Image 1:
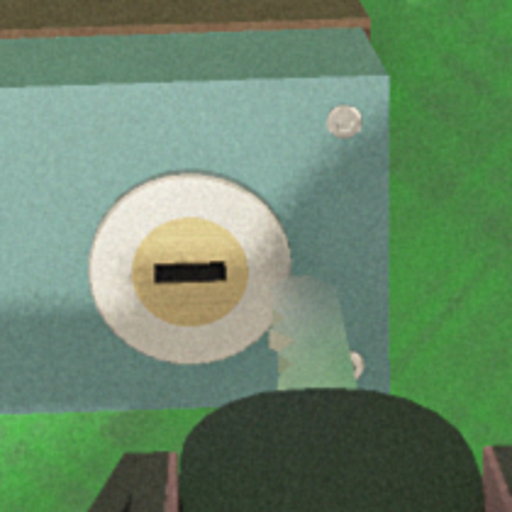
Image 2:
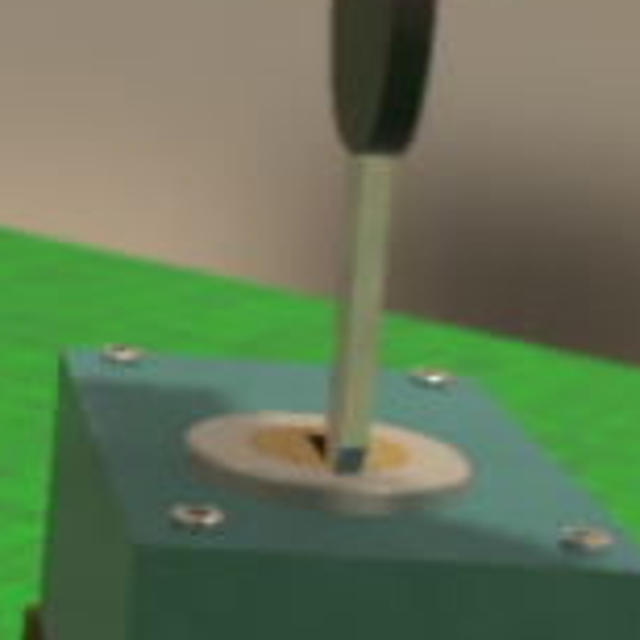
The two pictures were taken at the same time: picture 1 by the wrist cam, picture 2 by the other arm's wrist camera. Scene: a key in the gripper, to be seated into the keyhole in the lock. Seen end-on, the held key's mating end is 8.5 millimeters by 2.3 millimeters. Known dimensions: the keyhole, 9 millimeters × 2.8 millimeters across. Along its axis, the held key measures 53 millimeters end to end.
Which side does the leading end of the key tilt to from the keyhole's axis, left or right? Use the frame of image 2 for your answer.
right
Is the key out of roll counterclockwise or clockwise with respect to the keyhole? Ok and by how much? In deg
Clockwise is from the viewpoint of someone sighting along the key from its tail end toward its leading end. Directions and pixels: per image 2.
clockwise, 1 deg
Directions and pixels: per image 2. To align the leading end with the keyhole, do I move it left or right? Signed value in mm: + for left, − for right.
1
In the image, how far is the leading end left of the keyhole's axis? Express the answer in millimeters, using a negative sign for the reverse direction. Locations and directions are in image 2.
-1
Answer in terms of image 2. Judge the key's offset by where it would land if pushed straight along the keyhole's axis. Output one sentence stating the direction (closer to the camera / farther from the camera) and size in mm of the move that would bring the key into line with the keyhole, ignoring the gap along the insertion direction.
Move it 13 mm farther from the camera.
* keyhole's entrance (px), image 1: (190, 272)
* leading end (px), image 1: (298, 284)
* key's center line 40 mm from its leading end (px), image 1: (329, 488)
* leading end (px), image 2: (343, 470)
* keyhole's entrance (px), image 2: (328, 447)
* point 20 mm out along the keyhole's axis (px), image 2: (354, 221)
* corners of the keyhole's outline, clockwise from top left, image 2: (304, 434), (334, 436), (353, 462), (322, 460)
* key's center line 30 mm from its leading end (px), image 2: (372, 103)
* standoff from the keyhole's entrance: 2 mm
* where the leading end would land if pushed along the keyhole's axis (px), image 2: (341, 488)
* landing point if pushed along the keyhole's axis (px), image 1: (297, 279)
